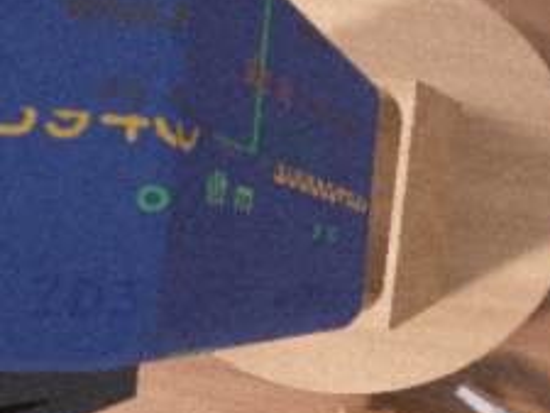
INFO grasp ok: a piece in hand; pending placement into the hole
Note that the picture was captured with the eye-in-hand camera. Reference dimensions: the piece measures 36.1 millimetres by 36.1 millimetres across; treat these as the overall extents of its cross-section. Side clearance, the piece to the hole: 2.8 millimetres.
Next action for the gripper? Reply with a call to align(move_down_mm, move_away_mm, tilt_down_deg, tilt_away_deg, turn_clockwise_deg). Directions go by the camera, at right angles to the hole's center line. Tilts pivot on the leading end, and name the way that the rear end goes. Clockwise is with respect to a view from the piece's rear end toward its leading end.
align(-0.5, 8.1, 7, 3, 3)
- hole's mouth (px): (265, 190)
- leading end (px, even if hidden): (227, 193)
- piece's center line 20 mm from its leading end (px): (152, 173)
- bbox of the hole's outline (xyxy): [115, 53, 406, 320]
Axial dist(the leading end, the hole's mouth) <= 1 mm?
no
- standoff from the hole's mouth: 33 mm
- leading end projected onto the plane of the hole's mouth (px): (316, 193)
